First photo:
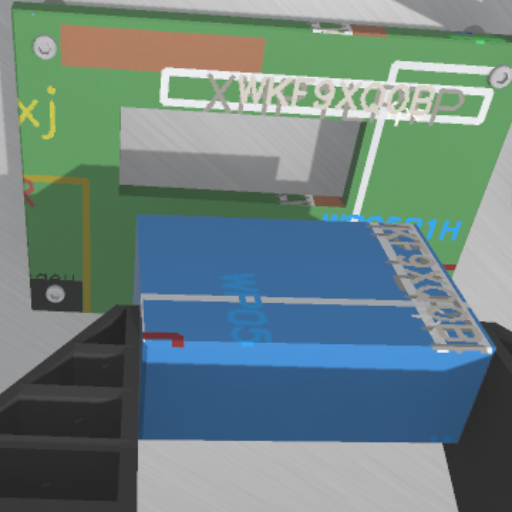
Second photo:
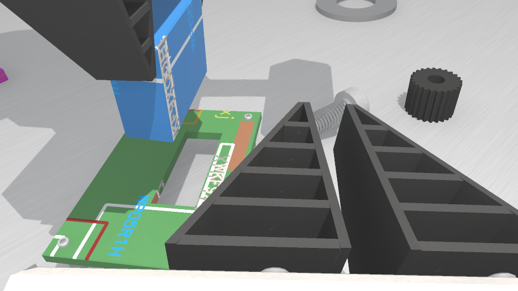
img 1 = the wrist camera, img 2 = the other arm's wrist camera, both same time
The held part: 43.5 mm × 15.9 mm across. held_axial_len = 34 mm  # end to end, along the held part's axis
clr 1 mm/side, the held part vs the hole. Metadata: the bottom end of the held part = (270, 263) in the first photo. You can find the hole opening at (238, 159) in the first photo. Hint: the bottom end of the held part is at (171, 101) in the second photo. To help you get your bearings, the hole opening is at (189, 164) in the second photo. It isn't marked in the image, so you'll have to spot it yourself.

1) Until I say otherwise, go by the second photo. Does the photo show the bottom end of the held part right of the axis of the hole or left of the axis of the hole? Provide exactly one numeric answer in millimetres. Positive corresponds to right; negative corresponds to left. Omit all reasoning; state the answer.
-1.3

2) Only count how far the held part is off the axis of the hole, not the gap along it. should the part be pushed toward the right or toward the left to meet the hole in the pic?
toward the right

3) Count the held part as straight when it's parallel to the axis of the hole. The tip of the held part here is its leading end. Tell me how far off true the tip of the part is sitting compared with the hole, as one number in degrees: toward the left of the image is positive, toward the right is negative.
4°

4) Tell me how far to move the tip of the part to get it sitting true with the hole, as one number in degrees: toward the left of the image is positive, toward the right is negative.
-4°

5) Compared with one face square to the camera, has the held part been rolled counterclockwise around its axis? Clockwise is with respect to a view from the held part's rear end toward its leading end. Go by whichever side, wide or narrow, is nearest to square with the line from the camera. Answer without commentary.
no

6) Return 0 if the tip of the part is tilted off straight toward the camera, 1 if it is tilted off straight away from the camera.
1

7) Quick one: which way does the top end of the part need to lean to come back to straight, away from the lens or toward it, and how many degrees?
Away from the lens, 4°

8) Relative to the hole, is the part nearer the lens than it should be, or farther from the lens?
Nearer

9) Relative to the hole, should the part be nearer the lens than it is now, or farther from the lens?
Farther
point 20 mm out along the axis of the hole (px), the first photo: (247, 215)
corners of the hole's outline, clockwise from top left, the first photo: (120, 106), (367, 121), (345, 207), (118, 195)
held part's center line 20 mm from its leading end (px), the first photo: (292, 334)
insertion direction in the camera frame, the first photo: [-0.01, -0.70, 0.72]
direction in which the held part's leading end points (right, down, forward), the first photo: [-0.06, -0.63, 0.77]
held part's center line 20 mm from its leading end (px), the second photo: (163, 53)
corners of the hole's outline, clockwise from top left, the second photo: (185, 131), (222, 133), (195, 206), (150, 203)
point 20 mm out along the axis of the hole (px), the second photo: (181, 127)
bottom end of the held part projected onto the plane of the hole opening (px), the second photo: (187, 169)
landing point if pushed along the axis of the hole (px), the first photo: (252, 161)

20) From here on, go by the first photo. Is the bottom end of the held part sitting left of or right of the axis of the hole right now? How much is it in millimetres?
2.4 mm right

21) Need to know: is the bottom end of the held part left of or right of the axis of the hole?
right
